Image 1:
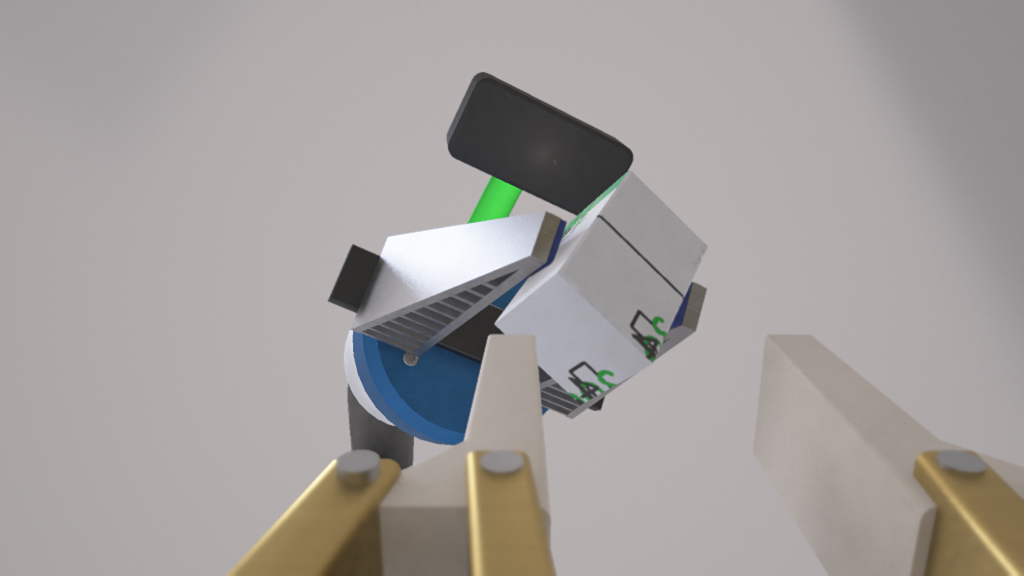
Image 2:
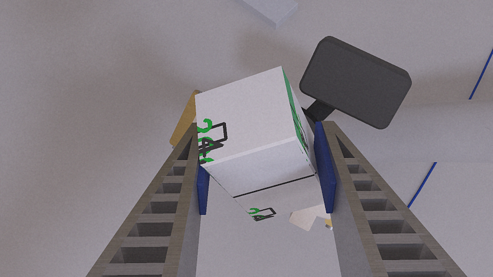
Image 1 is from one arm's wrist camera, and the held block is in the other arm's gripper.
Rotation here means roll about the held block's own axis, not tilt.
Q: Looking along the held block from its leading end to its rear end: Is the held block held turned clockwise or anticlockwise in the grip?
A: Clockwise

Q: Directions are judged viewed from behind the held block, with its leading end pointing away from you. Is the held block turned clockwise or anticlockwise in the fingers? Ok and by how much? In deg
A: Anticlockwise, 19.8°

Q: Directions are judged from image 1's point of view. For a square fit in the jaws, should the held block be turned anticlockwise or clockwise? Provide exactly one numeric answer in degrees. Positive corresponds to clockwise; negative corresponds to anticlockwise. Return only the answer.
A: -19.8
